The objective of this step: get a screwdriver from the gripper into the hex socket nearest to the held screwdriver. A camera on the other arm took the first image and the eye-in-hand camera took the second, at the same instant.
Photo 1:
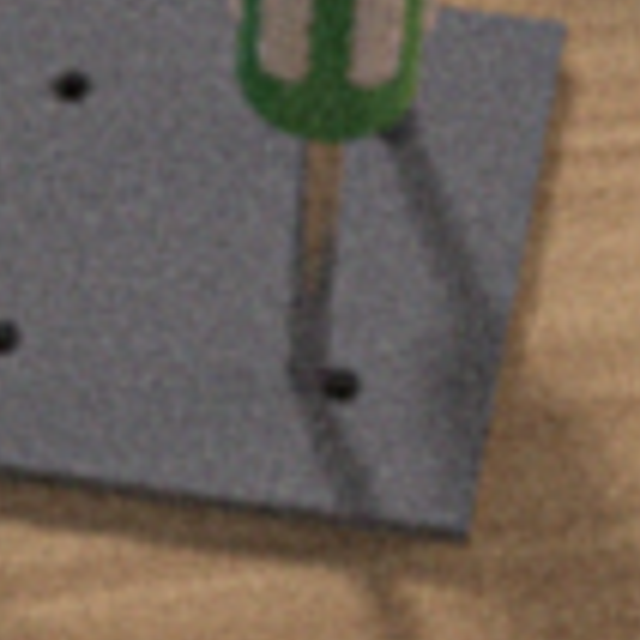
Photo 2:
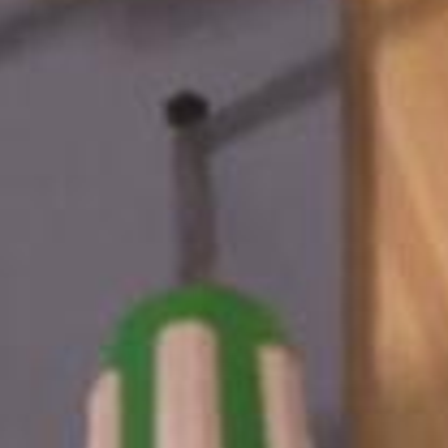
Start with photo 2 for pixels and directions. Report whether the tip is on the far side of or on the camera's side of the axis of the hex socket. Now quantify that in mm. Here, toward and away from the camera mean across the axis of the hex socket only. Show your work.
Photo 2: tip at (189, 146), hex socket at (187, 113)
Photo 1: tip at (305, 378), hex socket at (339, 384)
Let g be the gap along the axis, d the offset away from photo 2's camera, and s the offset to the right in photo 2
s ≈ 0.4 mm
In photo 2 it looks 2.6 mm out along the axis: 0.43 g + 0.9 d = 2.6
In photo 1 it looks 0.5 mm out along the axis: 0.61 g + 0.25 d - 0.75 s = 0.5
Solving: g = 0.2 mm, d = 2.8 mm
Final answer: far side, 2.8 mm
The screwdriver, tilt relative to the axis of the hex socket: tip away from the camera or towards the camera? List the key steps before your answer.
Tip at (189, 146)
30 mm back along its center line: (196, 308)
If it were straight, that would be at (171, 335)
The difference has a component of 28.5 px towards the camera
At about 12.27 px/mm, that's 28.5 / 12.27 = 2.3 mm
Its tail end leans asin(2.3 / 30) = 4° that way, so its tip points away from the camera
Final answer: away
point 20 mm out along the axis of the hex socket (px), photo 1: (337, 223)
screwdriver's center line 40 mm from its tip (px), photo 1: (328, 67)
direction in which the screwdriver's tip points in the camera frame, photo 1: [-0.06, 0.49, 0.87]
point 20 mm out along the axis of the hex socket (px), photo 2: (175, 231)
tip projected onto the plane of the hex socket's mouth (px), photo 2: (189, 144)
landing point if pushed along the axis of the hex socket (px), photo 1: (305, 380)
